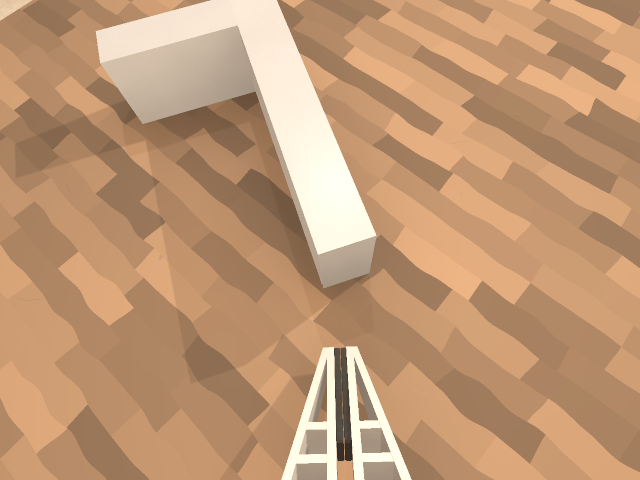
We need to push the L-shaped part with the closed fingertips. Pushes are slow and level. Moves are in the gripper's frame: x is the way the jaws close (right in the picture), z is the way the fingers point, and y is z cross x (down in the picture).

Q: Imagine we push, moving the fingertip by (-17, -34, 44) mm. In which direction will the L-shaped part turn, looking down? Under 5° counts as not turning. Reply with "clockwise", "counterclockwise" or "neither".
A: neither

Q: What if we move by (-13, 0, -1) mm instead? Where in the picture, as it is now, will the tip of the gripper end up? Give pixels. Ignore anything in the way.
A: (301, 359)
